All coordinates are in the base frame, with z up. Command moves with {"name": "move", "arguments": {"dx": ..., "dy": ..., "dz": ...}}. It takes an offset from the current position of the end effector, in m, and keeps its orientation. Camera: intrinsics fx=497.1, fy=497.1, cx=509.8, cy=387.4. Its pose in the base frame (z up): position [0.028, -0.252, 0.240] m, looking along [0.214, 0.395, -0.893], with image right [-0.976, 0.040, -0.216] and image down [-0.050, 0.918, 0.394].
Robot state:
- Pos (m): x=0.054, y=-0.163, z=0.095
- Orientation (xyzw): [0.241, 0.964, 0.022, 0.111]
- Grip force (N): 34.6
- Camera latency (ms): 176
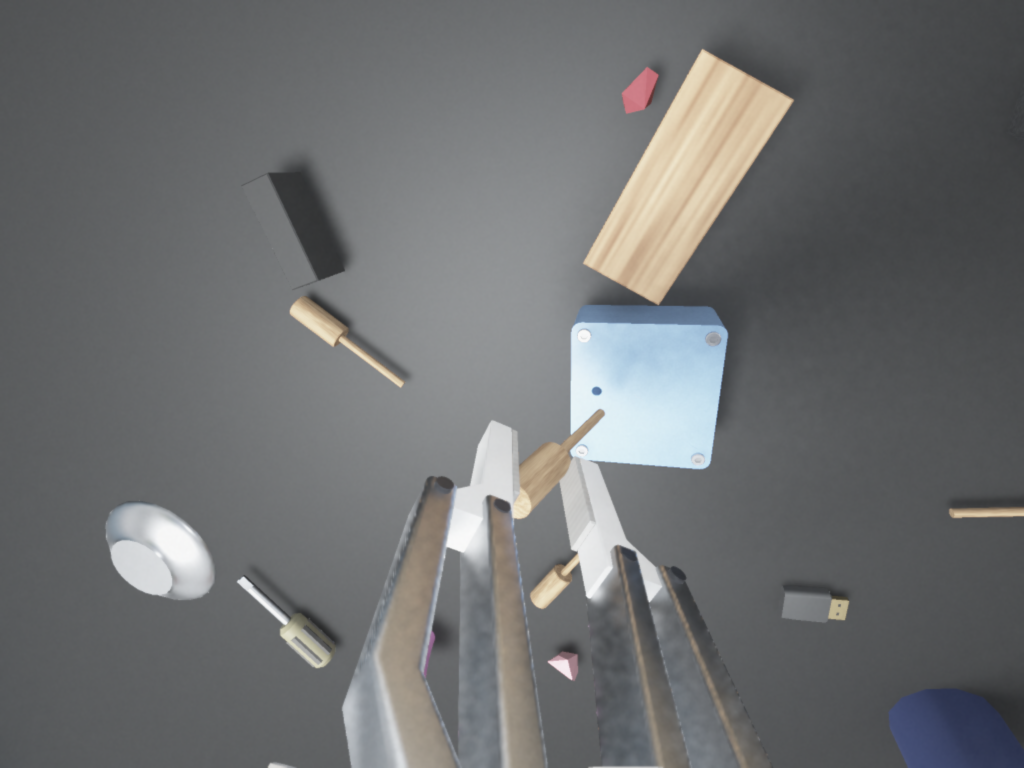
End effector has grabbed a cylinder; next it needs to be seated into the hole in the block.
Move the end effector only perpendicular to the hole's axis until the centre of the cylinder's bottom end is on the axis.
{"name": "move", "arguments": {"dx": 0.003, "dy": -0.001, "dz": 0.000}}
